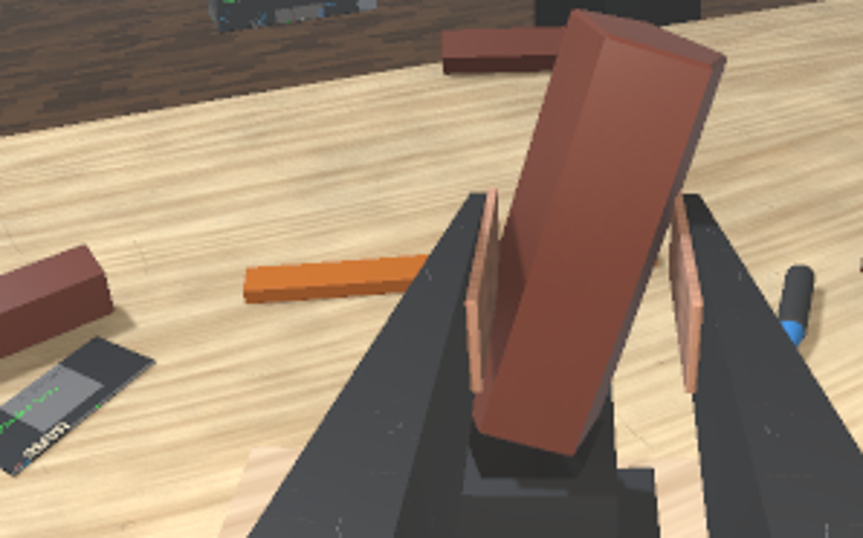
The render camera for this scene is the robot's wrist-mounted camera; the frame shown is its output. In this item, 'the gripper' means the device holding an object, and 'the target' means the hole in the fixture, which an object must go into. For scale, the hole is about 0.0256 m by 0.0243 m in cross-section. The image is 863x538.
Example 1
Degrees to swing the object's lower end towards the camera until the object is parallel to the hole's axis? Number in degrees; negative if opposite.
-7
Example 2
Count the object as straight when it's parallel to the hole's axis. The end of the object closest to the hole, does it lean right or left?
It leans left.
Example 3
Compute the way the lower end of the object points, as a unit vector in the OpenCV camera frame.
[-0.30, 0.93, 0.19]
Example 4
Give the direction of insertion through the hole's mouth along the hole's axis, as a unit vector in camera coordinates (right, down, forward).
[-0.01, 0.94, 0.34]
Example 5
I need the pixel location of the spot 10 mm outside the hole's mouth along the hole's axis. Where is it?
(529, 391)
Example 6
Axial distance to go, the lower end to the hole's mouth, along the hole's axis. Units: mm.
6 mm
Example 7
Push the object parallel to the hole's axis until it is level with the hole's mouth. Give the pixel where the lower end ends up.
(528, 439)
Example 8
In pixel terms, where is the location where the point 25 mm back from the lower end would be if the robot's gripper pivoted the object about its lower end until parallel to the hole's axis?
(523, 288)
